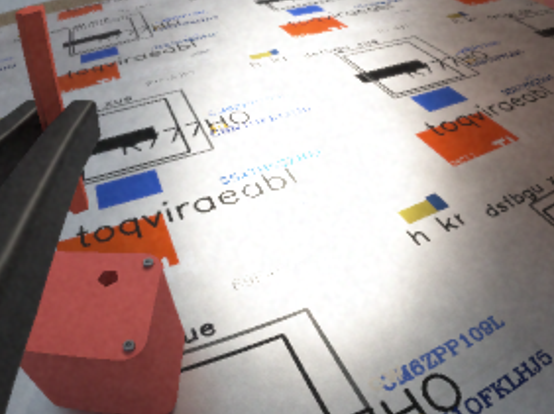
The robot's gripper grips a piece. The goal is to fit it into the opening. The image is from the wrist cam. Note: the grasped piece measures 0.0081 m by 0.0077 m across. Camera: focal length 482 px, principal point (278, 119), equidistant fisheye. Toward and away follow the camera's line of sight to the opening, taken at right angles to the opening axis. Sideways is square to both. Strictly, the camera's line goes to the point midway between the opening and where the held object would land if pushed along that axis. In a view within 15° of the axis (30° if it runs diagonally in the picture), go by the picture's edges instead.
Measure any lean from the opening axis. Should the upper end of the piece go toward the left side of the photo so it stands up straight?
Yes

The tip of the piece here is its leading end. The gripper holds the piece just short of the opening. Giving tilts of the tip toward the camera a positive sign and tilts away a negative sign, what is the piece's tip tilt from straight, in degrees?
-2°

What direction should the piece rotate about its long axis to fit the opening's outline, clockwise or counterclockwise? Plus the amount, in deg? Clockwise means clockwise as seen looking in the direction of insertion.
Unclear from this view: probably between 13° clockwise and 17° counterclockwise. I'd look again from closer, or from another side.
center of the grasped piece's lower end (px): (78, 206)
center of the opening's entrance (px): (108, 277)
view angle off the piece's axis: 51°
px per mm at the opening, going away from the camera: 1.9
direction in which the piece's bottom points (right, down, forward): [-0.02, 0.85, 0.53]
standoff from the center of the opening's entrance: 35.7 mm
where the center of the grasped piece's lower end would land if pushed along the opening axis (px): (108, 277)
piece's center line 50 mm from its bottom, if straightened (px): (30, 67)
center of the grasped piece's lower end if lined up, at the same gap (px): (78, 206)
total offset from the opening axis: 0.0 mm
